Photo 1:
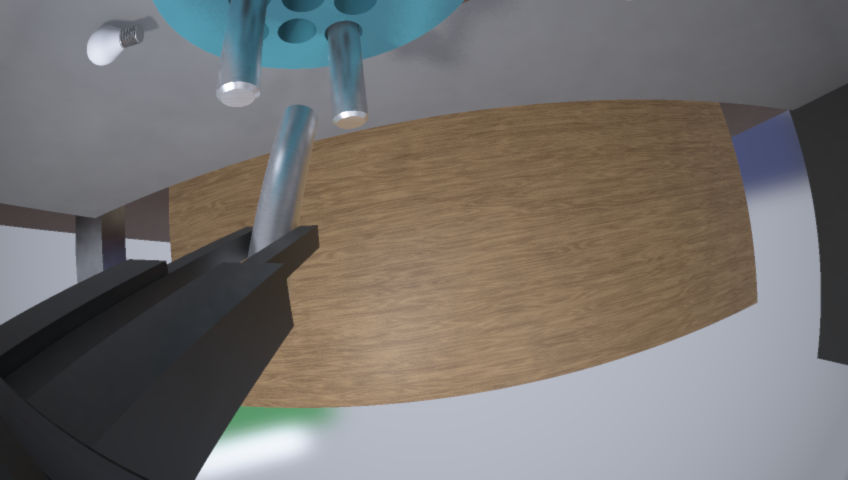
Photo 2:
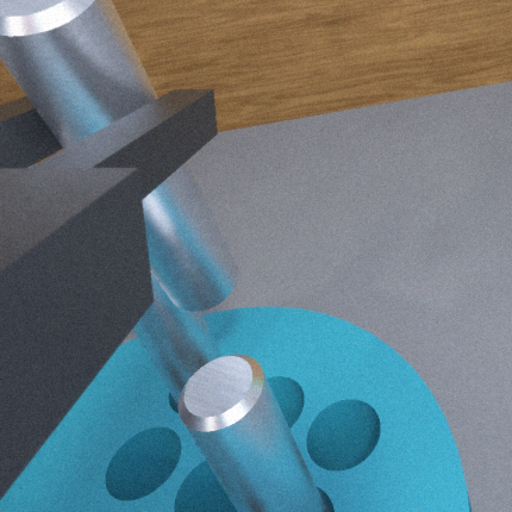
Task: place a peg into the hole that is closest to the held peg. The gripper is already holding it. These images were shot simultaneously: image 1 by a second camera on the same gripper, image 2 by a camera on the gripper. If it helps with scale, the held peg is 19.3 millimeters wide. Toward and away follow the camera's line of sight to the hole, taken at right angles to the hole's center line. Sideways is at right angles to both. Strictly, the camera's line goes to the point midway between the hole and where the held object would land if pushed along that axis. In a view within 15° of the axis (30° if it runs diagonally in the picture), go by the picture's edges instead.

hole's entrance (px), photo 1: x=297, y=31

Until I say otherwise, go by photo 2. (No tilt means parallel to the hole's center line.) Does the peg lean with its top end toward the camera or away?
toward

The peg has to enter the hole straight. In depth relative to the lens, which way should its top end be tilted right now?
Away from the lens
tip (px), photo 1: x=301, y=114
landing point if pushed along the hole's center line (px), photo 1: x=300, y=31
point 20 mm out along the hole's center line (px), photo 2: x=251, y=369
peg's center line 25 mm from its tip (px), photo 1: x=291, y=153
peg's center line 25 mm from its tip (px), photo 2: x=178, y=236
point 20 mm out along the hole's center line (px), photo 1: x=296, y=56

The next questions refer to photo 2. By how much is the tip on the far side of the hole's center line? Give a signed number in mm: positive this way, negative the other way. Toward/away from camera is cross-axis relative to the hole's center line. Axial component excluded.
2
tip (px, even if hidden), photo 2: x=204, y=281
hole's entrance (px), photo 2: x=269, y=407
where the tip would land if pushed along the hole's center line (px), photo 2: x=264, y=405

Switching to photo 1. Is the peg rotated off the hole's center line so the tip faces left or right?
right
